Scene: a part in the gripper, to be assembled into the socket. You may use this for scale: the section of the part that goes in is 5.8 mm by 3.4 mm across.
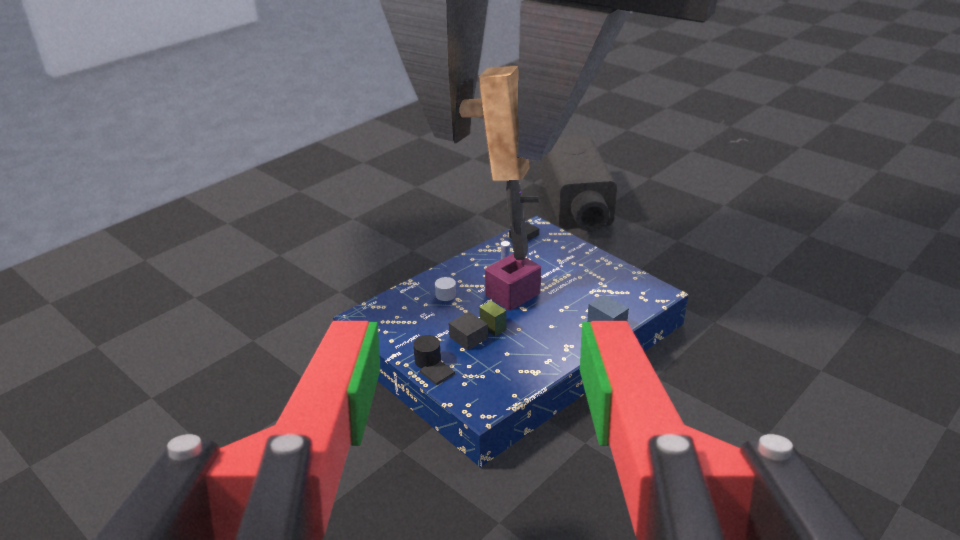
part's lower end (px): (521, 257)
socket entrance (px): (513, 266)
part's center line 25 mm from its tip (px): (512, 183)
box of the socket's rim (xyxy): [500, 260, 525, 273]
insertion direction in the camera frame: [0.02, 0.82, 0.57]
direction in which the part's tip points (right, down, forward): [0.14, 0.88, 0.45]
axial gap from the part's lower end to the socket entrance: 1.7 mm
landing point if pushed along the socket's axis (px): (521, 261)
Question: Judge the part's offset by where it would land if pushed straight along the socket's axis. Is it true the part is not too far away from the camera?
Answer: No
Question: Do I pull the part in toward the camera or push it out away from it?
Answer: Pull it in toward the camera, 3.0 mm.
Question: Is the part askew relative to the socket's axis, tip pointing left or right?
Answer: right
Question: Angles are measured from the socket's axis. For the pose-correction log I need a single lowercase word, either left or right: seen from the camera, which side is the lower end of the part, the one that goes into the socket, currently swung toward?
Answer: right
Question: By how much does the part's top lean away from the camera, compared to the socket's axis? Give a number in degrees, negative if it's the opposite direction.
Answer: 7.4
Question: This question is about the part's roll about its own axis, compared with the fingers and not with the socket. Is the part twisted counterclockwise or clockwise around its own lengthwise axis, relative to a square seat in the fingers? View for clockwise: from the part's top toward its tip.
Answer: counterclockwise
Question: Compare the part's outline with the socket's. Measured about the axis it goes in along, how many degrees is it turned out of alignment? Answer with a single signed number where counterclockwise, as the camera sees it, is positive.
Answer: +32.8 degrees
